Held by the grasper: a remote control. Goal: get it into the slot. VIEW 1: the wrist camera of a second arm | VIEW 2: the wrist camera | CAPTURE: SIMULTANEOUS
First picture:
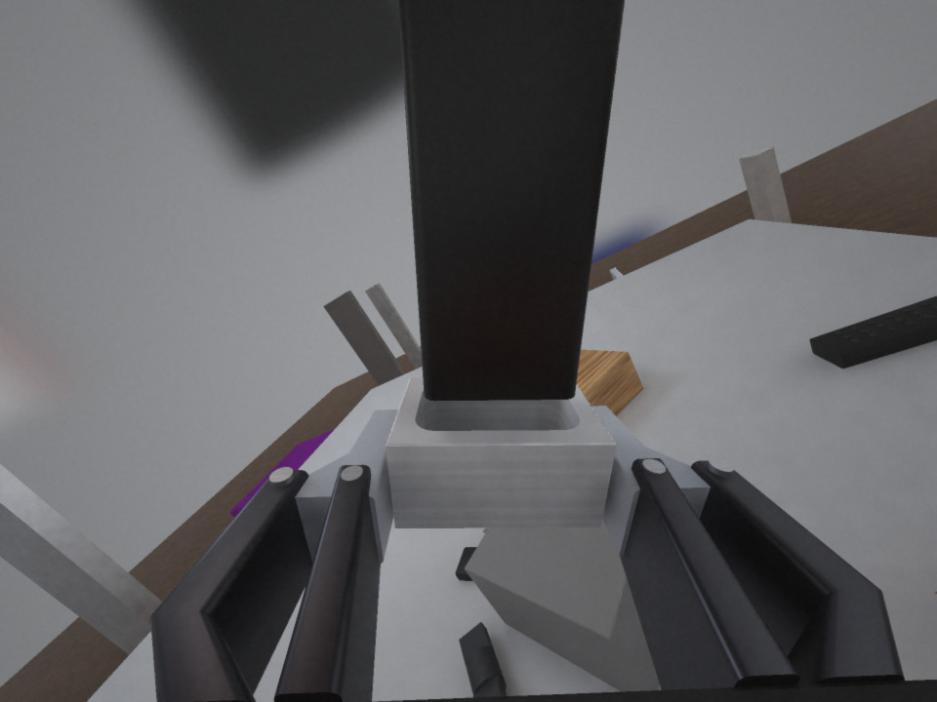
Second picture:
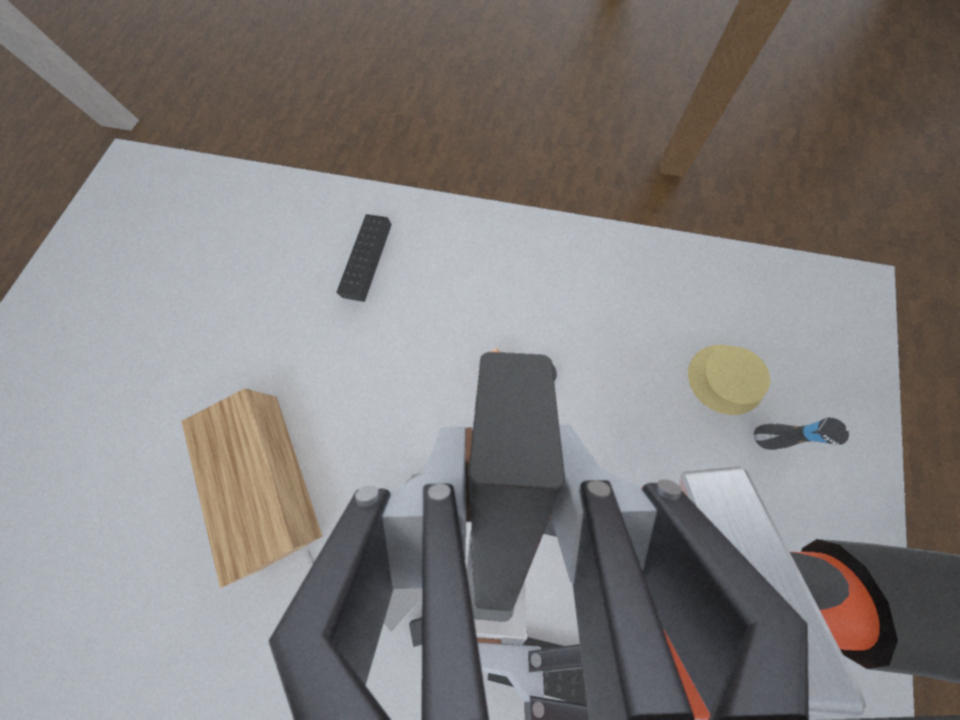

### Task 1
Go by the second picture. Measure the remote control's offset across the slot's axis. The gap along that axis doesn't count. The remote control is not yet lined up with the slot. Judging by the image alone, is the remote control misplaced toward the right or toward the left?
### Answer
Toward the right
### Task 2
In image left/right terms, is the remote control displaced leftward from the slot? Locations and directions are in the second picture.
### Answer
No
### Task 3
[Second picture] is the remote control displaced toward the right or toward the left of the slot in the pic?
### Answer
toward the right
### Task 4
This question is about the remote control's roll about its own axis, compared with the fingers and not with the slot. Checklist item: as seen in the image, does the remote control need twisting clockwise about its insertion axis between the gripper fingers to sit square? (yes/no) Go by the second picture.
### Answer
No
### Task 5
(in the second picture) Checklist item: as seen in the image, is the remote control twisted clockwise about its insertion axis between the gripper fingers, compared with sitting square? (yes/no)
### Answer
Yes
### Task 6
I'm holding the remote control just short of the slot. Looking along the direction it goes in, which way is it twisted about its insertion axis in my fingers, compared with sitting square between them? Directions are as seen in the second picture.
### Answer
Clockwise
